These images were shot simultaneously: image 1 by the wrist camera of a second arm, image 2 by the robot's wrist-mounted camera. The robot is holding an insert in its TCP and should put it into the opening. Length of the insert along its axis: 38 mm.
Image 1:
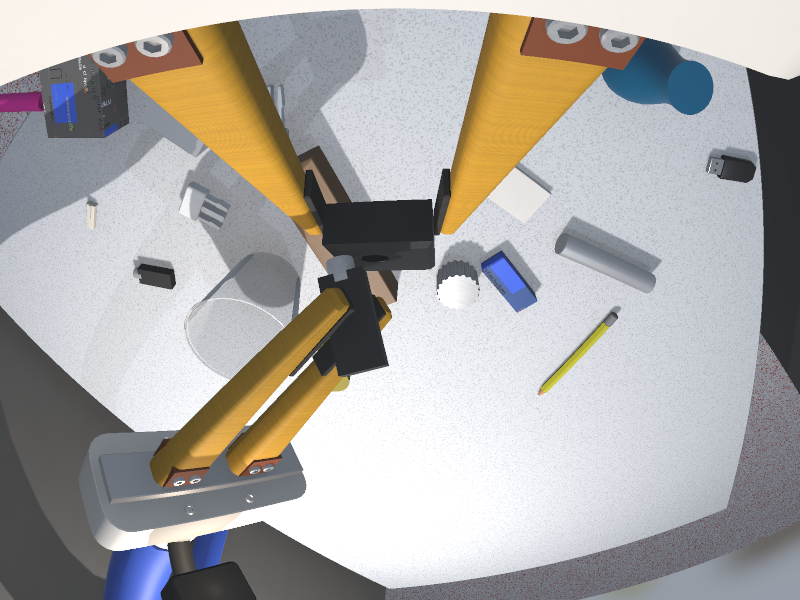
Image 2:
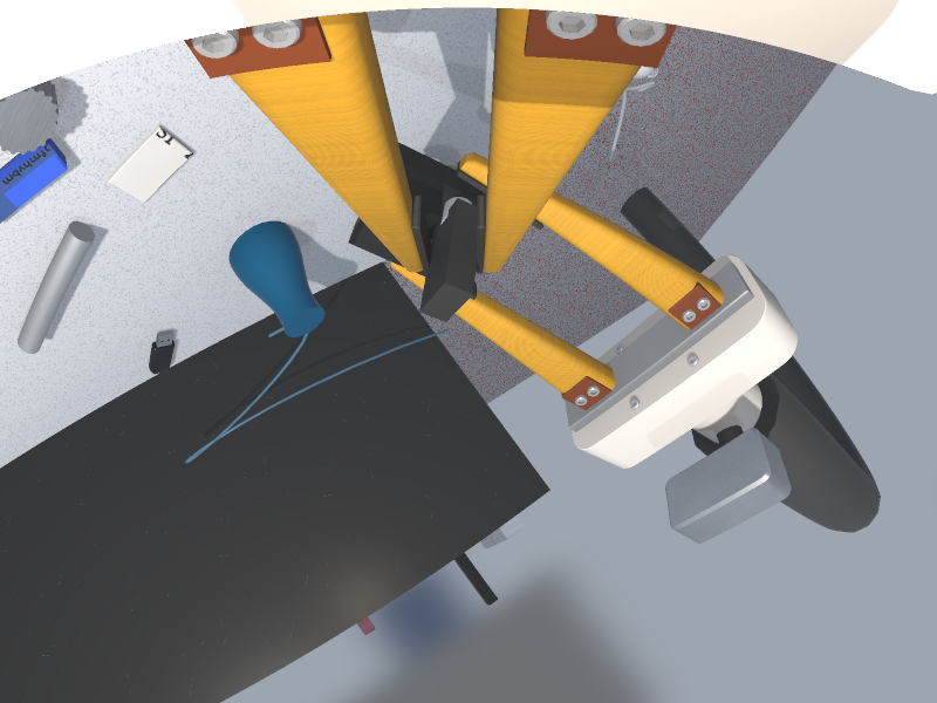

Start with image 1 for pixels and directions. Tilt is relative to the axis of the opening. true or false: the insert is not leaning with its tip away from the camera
false
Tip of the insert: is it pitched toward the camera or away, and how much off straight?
Away, 6°
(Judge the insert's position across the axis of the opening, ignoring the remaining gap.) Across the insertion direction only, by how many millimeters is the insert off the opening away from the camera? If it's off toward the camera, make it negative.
-2 mm
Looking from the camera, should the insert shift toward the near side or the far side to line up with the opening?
Far side
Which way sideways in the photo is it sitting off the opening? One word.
left
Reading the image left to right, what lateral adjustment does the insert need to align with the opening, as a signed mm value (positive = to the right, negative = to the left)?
+12 mm
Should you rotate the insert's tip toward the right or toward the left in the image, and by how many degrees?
Toward the right, 13°
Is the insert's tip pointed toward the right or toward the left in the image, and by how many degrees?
Toward the left, 13°
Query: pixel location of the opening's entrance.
[375, 258]
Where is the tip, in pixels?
[339, 260]
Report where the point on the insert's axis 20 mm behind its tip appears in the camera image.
[351, 316]
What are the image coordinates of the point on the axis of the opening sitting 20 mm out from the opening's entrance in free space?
[374, 316]
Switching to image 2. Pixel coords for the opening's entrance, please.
[429, 226]
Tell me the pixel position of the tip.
[459, 207]
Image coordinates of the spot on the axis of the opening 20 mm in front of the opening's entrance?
[425, 261]
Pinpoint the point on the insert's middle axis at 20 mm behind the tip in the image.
[452, 253]
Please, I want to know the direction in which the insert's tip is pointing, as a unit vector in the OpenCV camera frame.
[0.09, -0.85, 0.51]
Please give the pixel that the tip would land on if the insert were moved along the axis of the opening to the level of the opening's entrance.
[459, 205]
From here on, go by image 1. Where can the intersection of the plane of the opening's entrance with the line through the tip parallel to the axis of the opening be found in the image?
[339, 256]
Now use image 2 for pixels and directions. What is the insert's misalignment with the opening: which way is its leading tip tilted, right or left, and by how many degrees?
Right, 3 degrees
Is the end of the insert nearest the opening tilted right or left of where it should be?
right
